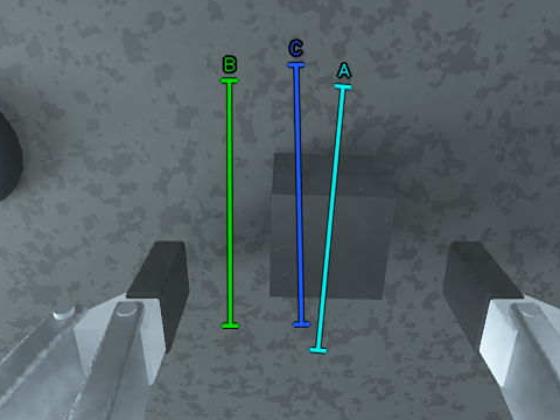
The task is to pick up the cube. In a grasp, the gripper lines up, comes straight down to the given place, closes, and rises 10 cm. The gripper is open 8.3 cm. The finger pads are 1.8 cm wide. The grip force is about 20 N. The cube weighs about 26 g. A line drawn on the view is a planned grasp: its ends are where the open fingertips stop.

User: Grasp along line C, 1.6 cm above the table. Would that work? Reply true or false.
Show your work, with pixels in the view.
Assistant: Open fingertips: (296, 64) and (301, 324)
Way in: clear.
The fingers overlap it by 1.5 cm from their tips.
Width at the pads: 3.1 cm
Once gripped, the pads press on it head-on.
Weight: about 26 g
Center of mass: (324, 221), 0.9 cm horizontally from the middle of where it's gripped
The pads can hold that.
Answer: true
